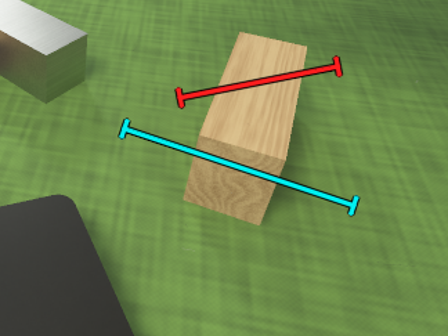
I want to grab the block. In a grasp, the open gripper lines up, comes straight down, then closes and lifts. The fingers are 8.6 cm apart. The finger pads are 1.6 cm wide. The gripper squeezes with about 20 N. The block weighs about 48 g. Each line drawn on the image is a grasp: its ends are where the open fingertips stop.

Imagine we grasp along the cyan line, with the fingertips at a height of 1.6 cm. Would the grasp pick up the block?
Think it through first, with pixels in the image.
Open fingertips: (124, 128) and (353, 205)
Way in: clear.
The fingers overlap it by 1.8 cm from their tips.
Width at the pads: 2.8 cm
Once gripped, the pads press on it head-on.
Weight: about 48 g
Center of mass: (248, 118), 3.0 cm horizontally from the middle of where it's gripped
The pads can hold that.
Answer: Yes.
